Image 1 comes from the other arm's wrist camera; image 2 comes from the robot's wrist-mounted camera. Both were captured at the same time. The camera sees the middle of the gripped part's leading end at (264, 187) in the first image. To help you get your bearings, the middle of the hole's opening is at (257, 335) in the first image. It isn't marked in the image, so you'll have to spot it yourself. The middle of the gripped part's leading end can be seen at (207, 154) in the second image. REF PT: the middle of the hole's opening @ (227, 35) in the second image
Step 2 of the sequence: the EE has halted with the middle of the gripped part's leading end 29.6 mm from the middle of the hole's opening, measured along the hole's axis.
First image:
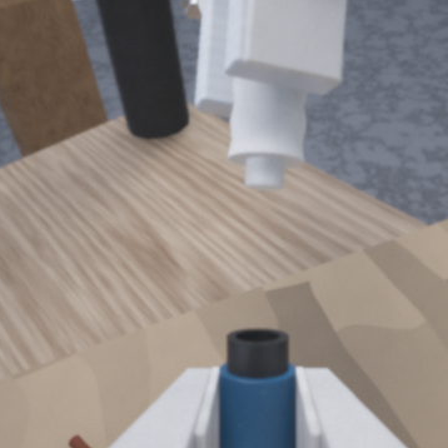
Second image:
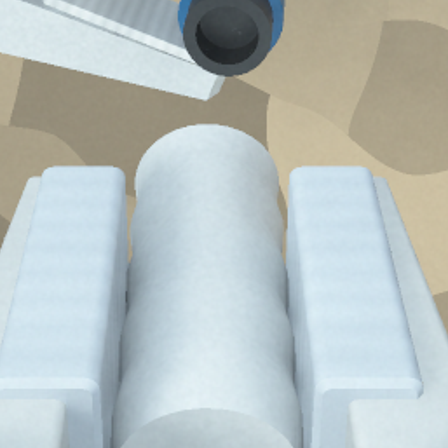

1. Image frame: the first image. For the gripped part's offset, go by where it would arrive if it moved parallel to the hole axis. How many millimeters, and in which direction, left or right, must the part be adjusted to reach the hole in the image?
1.3 mm, left

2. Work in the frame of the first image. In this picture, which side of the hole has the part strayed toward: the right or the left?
It has strayed toward the right.

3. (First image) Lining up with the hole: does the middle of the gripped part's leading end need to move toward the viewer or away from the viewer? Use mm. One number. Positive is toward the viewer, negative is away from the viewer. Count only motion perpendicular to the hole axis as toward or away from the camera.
0.6

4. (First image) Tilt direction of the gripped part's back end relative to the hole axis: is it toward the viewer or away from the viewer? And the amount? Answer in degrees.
away, 7 degrees

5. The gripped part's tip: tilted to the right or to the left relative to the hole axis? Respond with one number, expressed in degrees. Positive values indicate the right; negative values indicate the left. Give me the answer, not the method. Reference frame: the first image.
-3

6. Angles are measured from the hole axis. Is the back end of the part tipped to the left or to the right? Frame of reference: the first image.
right
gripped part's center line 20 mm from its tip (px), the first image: (270, 91)
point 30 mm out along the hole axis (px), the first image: (257, 185)
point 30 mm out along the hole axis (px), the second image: (206, 144)
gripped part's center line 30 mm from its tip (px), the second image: (207, 367)
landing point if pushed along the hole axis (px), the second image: (227, 45)
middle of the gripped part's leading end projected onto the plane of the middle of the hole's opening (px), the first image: (264, 335)

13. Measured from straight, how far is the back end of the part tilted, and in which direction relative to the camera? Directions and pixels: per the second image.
5°, away from the camera

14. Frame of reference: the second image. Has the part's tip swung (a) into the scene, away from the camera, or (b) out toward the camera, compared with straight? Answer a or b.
b
